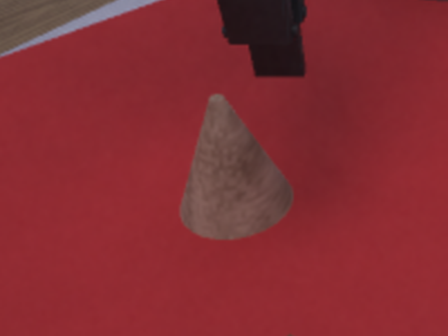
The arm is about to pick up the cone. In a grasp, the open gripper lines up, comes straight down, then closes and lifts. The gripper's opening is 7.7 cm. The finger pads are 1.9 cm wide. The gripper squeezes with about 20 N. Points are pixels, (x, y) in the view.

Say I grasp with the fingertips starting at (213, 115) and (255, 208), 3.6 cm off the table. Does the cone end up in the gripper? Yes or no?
Yes
